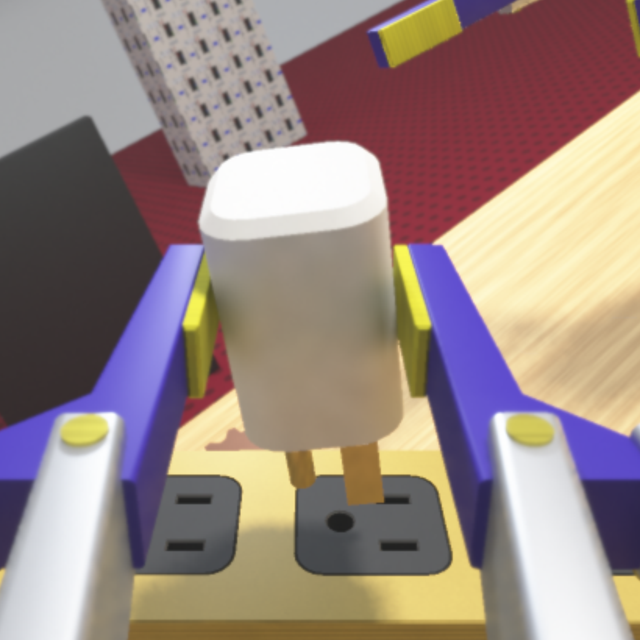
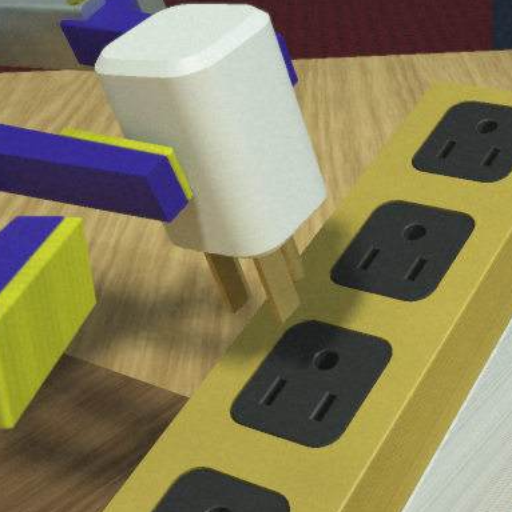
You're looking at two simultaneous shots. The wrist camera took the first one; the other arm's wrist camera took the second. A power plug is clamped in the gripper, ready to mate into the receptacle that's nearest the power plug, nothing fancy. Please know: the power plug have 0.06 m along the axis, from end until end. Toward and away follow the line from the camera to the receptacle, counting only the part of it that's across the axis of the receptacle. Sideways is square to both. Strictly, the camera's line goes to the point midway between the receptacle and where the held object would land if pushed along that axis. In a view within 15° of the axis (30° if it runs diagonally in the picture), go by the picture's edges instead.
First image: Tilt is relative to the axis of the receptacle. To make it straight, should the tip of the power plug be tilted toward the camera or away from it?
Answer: The tip should be tilted 6° toward the camera.
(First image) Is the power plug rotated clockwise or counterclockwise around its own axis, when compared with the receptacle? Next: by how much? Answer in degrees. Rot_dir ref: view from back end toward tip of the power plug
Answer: 0 deg
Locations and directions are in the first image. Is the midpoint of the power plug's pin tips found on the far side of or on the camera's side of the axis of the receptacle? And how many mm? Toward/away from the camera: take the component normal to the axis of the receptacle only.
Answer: 7.7 mm to the camera's side
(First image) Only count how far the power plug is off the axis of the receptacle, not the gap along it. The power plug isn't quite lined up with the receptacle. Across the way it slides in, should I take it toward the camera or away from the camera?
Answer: away
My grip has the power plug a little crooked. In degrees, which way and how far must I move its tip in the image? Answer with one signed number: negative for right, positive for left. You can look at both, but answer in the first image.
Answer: 7°
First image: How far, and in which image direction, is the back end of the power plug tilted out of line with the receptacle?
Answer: 7° to the left
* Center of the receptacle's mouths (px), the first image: (369, 521)
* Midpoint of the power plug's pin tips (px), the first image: (335, 478)
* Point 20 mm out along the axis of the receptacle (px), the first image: (373, 439)
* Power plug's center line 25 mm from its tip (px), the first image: (319, 368)
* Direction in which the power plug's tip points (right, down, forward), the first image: [0.13, 0.86, 0.49]
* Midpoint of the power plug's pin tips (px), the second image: (279, 294)
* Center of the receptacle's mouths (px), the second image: (311, 379)
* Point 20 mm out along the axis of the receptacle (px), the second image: (284, 316)
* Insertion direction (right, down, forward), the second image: [0.18, 0.72, 0.67]
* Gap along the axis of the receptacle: 16.8 mm
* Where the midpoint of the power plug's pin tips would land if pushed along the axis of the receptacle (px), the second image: (302, 346)
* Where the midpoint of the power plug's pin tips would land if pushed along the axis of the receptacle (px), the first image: (334, 548)
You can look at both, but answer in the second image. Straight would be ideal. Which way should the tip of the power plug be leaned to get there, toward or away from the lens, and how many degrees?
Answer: Away from the lens, 9°
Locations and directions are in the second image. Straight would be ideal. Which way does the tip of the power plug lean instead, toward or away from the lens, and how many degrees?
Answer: Toward the lens, 9°
